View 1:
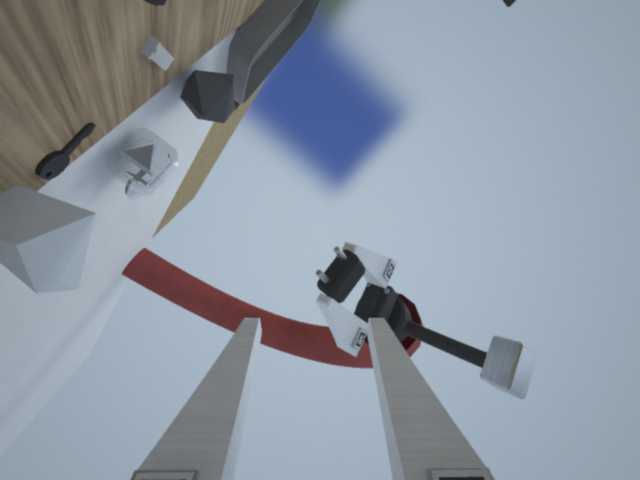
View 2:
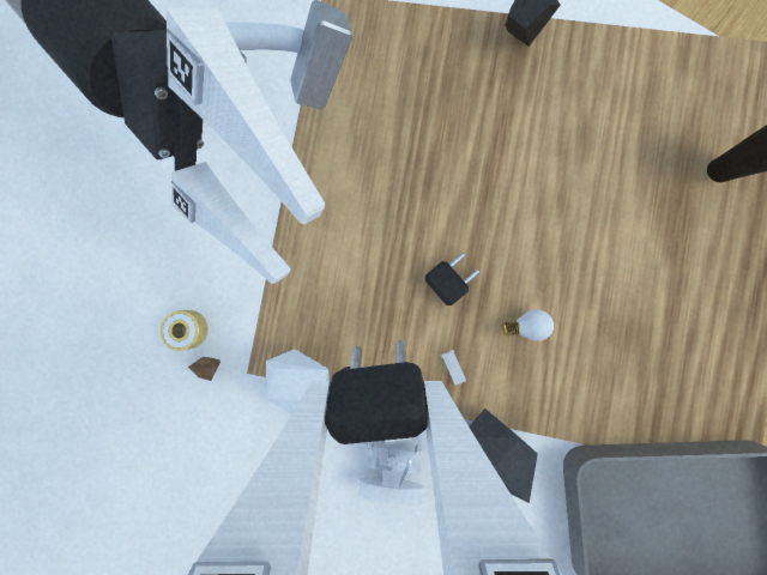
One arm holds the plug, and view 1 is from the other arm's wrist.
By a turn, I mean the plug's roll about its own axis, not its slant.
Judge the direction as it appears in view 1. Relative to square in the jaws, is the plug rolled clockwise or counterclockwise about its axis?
Clockwise
